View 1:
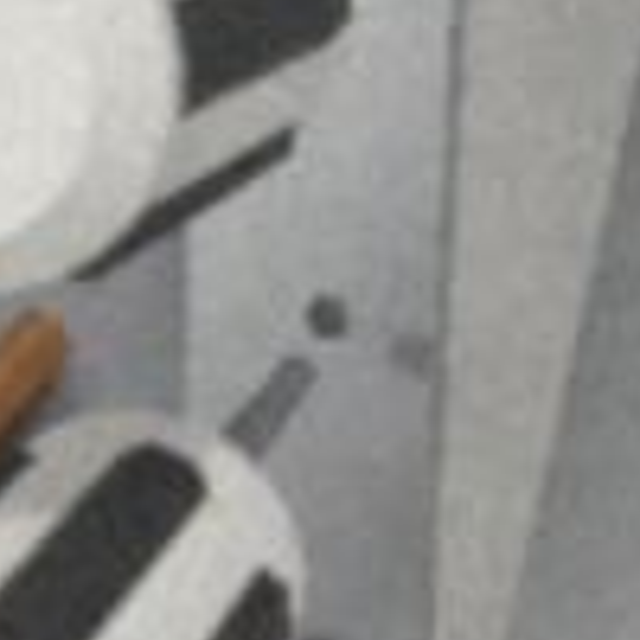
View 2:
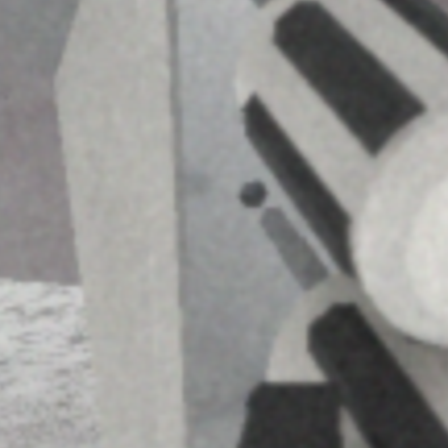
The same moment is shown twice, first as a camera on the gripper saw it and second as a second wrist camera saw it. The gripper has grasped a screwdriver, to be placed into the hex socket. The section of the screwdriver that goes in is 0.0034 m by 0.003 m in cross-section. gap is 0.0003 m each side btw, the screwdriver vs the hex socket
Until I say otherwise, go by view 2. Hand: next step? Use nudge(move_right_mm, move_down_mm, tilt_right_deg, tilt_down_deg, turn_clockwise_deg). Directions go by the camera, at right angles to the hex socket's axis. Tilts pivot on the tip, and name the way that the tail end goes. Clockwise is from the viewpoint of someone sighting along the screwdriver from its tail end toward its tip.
nudge(0.6, 1.7, 1, 4, 0)

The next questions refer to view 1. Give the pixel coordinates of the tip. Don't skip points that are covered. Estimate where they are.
(297, 374)

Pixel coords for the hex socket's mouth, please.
(327, 317)

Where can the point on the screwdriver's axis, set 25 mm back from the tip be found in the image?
(208, 485)

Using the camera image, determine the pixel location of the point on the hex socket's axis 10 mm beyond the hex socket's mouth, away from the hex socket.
(295, 346)

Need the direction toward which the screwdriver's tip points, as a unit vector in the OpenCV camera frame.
[0.32, -0.41, 0.85]

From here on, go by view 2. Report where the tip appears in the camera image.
(272, 218)

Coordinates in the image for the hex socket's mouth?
(253, 194)

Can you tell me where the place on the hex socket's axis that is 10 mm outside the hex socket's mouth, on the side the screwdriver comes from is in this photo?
(274, 226)

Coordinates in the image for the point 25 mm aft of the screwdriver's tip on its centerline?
(329, 299)

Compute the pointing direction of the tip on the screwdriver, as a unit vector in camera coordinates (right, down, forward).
[-0.36, -0.18, 0.92]

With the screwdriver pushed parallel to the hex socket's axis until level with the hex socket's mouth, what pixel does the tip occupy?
(247, 182)

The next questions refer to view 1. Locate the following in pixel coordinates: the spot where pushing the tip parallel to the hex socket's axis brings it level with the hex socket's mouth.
(334, 340)
